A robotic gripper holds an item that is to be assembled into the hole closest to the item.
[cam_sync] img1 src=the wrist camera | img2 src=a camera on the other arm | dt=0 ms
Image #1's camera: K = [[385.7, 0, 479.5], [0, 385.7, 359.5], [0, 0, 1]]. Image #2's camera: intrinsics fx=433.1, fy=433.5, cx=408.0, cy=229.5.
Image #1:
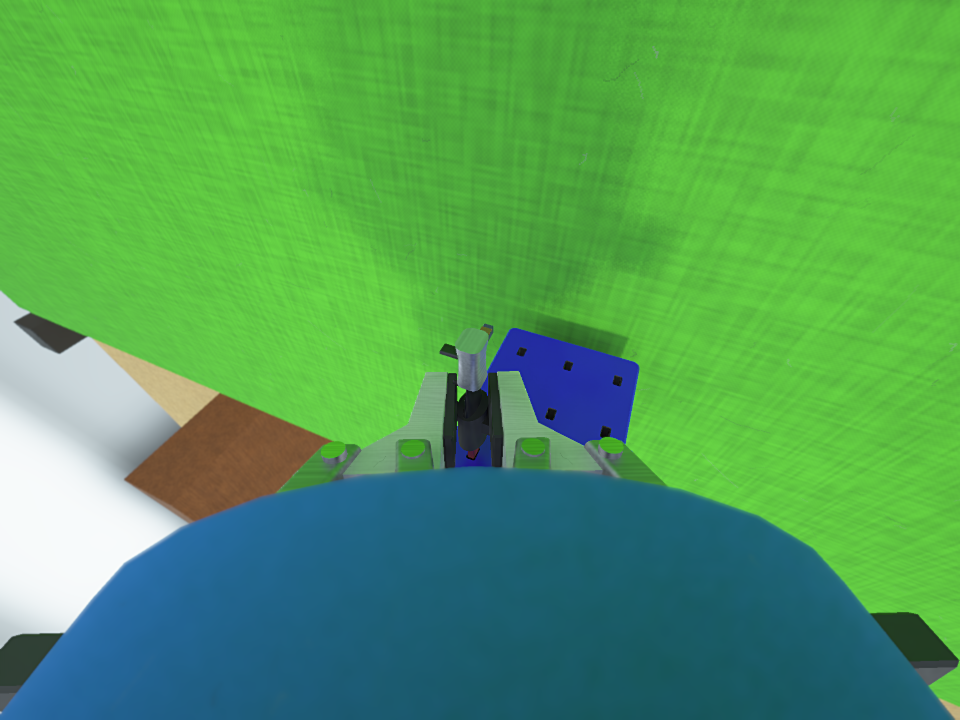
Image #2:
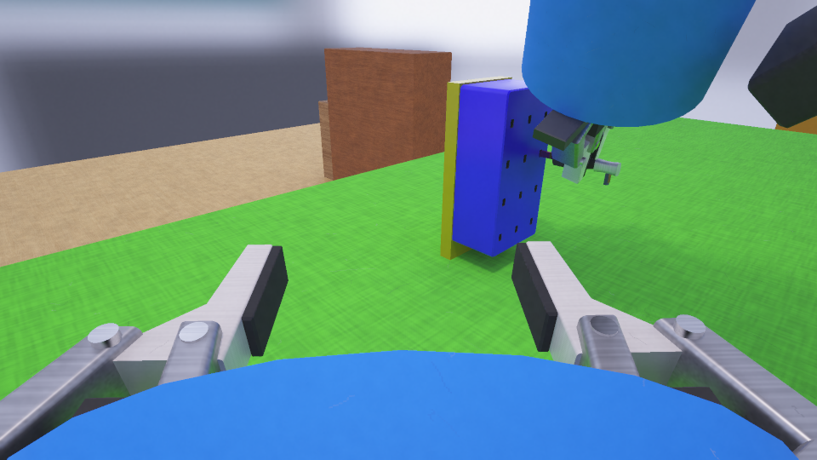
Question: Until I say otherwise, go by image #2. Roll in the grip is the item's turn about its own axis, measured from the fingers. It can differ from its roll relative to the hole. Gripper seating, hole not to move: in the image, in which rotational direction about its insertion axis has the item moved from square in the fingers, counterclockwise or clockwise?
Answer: Clockwise
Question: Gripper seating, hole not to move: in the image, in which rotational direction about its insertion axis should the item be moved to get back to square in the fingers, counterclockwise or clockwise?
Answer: Counterclockwise
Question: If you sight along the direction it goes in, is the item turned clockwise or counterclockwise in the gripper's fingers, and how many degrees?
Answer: Clockwise, 24 degrees
